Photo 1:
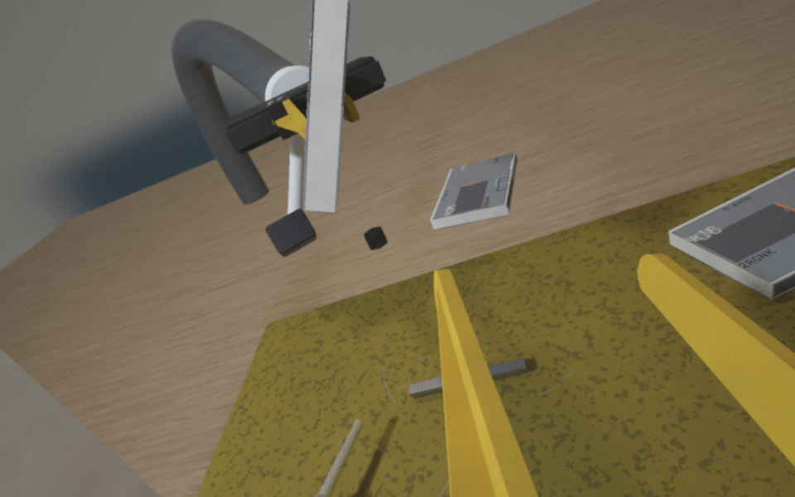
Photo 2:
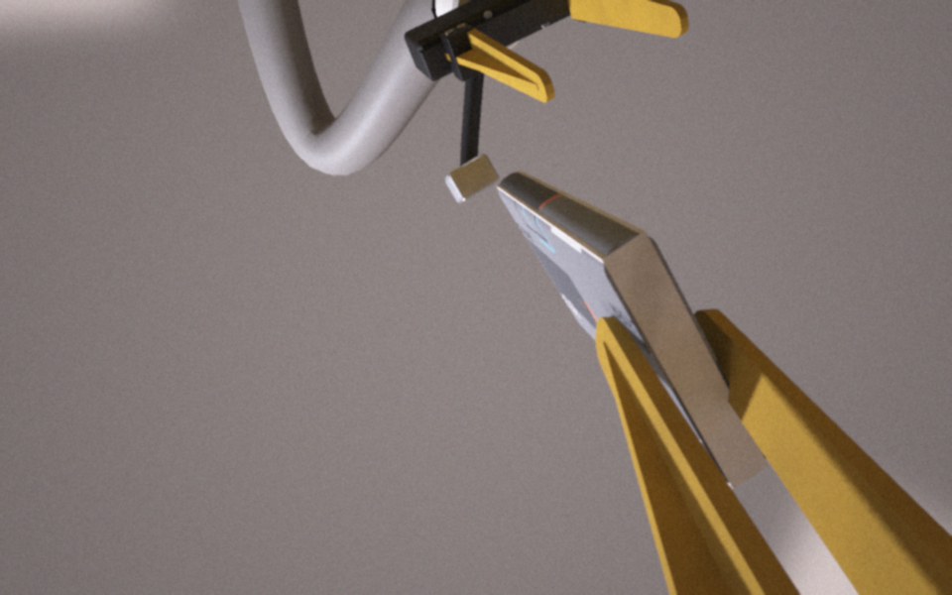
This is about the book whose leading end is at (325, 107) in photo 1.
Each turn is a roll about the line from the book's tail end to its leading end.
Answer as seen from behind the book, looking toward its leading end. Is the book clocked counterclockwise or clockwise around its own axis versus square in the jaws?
Counterclockwise

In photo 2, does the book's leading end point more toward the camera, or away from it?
Away

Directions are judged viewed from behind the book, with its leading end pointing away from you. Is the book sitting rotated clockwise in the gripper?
No
